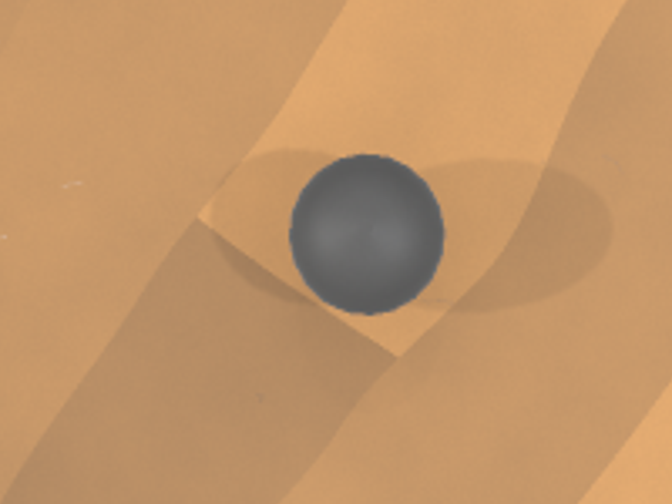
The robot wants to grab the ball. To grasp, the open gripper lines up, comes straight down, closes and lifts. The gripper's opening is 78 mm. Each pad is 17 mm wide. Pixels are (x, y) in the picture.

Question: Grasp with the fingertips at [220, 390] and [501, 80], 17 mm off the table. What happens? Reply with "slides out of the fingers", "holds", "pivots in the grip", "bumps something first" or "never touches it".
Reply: holds
